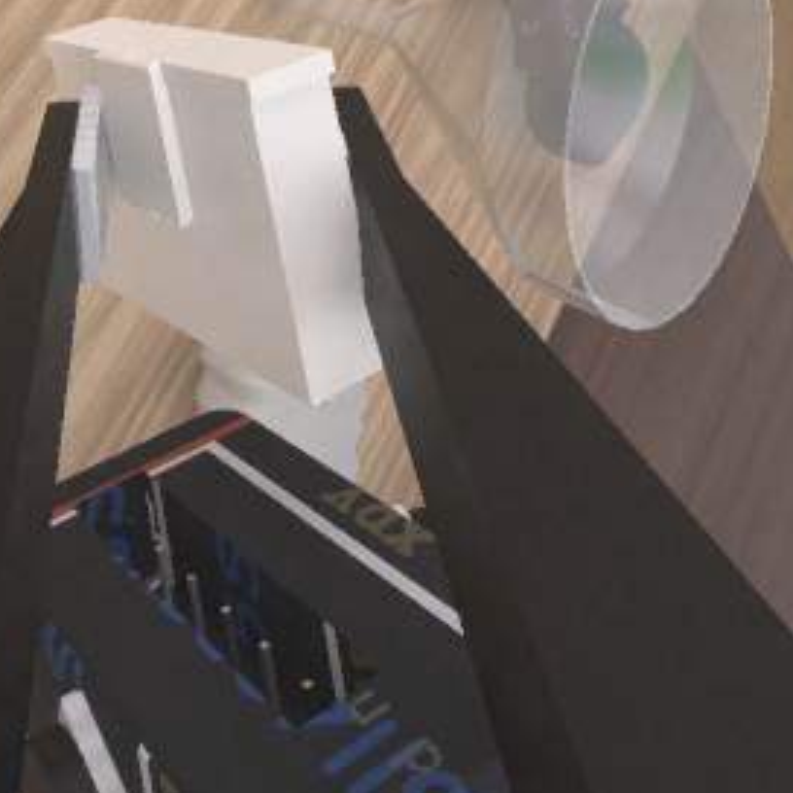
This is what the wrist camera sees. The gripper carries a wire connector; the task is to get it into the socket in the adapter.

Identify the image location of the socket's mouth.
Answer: [205, 576]
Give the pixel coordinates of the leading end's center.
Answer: [224, 320]
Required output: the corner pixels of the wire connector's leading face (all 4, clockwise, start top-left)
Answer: [96, 283], [160, 255], [389, 368], [313, 411]
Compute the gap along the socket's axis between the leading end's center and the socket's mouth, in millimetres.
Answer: 20.9
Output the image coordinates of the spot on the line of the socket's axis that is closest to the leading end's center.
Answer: [169, 351]
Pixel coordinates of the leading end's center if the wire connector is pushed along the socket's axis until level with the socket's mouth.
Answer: [259, 535]
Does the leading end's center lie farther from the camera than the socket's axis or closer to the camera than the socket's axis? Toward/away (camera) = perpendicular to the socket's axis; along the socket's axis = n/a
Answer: farther
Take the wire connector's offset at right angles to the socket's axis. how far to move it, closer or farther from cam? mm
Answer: closer, 4.7 mm
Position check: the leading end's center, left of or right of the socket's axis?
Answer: right
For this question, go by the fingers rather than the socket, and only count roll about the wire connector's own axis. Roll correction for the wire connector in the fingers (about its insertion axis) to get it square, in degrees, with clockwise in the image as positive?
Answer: 32°
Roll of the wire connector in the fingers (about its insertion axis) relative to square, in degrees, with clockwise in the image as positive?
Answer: -32°
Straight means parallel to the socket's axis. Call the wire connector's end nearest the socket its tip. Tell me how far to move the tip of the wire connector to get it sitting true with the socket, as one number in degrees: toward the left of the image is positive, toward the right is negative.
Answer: 2°
